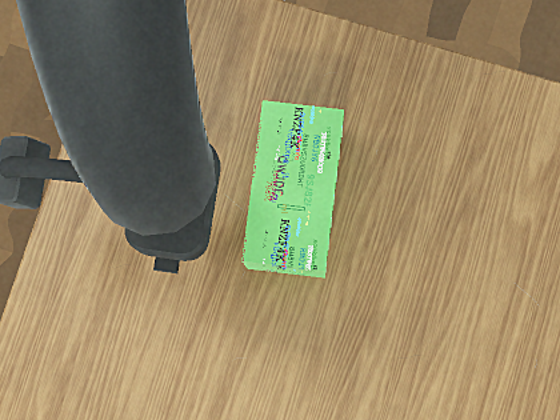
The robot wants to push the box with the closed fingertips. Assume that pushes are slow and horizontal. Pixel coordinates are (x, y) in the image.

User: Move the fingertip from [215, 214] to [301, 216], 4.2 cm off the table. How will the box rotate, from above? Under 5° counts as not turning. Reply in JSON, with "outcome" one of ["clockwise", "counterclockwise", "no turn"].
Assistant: {"outcome": "counterclockwise"}
